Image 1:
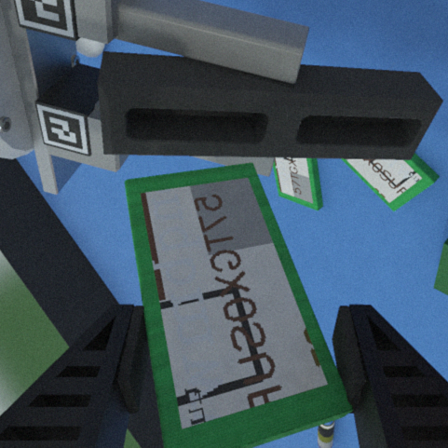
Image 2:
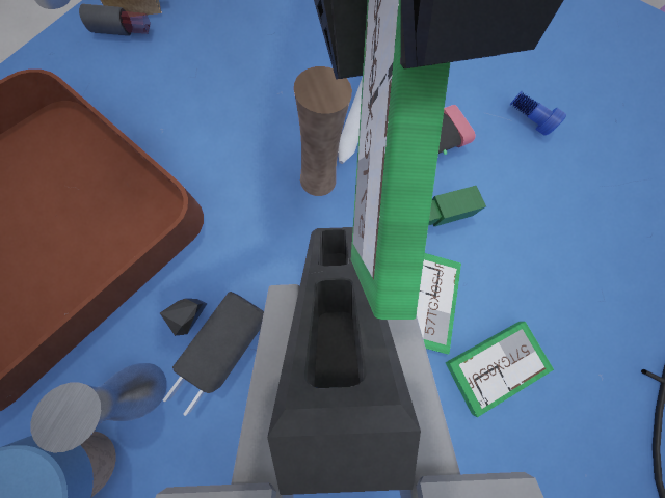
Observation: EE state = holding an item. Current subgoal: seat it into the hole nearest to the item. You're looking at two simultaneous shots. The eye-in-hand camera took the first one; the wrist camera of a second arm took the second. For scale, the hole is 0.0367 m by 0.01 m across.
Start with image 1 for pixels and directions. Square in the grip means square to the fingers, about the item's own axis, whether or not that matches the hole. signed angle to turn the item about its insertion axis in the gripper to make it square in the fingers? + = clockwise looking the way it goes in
-7.8°
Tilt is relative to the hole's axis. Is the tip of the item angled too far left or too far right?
Too far left
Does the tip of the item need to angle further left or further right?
Further right
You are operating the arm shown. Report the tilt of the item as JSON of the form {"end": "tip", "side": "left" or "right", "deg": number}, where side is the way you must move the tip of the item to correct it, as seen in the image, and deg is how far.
{"end": "tip", "side": "right", "deg": 8.3}
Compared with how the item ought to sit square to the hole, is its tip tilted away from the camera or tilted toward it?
Toward it
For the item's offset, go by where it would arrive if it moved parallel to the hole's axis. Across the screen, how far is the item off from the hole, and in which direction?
3.3 mm to the left
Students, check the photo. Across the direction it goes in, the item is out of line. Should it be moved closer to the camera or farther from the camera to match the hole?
Closer
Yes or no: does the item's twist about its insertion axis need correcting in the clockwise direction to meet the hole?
Yes
